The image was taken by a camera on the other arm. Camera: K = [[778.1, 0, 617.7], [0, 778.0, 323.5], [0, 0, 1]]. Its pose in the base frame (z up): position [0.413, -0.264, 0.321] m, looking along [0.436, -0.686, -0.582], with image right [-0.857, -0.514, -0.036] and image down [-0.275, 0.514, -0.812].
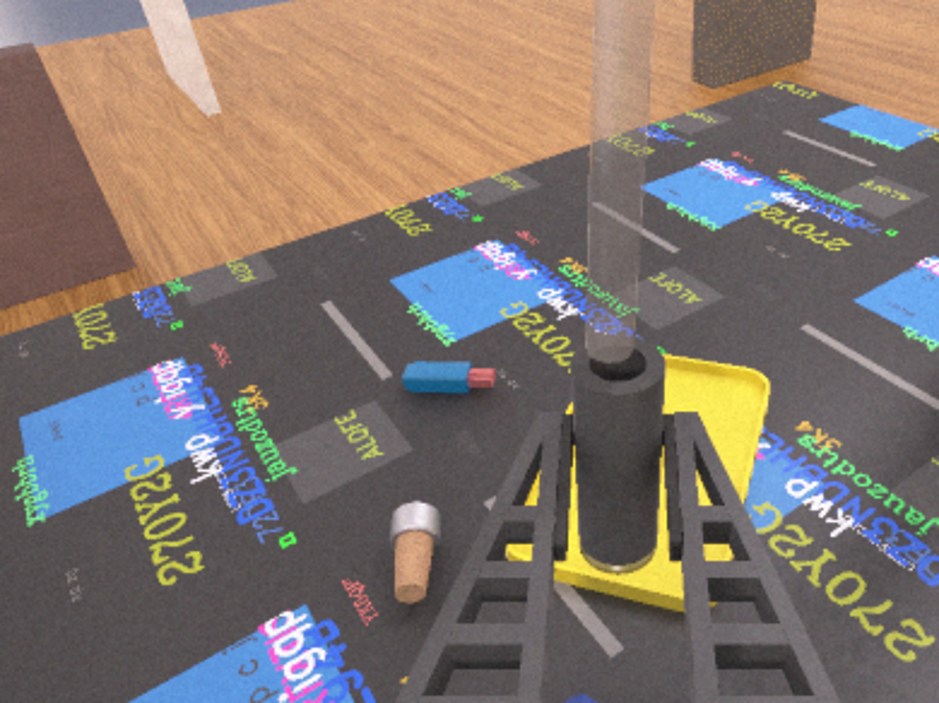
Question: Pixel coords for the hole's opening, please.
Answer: [618, 363]
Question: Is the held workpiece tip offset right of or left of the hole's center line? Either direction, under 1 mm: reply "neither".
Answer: left
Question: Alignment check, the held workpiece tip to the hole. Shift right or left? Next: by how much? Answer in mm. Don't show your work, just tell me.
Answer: right, 1.5 mm
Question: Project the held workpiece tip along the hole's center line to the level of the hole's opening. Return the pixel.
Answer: [609, 362]
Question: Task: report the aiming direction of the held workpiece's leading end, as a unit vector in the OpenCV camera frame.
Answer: [-0.04, 0.85, 0.52]
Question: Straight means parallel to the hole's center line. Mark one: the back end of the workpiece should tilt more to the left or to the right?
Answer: left
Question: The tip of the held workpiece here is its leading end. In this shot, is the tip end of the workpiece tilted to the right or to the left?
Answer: It's tilted to the left.
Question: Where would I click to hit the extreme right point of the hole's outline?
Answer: [647, 362]
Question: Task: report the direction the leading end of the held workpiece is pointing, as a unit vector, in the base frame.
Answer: [0.03, 0.11, -0.99]
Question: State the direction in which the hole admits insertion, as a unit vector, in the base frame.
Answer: [0.03, 0.01, -1.00]
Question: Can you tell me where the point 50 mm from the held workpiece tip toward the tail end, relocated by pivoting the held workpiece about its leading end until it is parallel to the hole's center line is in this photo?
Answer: [606, 56]
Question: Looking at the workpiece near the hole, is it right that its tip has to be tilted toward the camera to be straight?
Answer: No
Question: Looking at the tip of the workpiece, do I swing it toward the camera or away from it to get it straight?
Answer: Away
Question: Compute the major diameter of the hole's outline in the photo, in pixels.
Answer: 58 px
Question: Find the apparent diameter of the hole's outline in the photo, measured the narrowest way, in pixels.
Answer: 36 px
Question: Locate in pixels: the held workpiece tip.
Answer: [609, 350]
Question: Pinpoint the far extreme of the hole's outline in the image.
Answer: [617, 345]
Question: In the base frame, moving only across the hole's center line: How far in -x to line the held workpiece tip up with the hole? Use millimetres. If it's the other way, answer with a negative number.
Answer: 1.4
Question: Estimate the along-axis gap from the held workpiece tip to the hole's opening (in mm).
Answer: 2.5 mm
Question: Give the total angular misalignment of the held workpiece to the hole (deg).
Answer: 5 deg
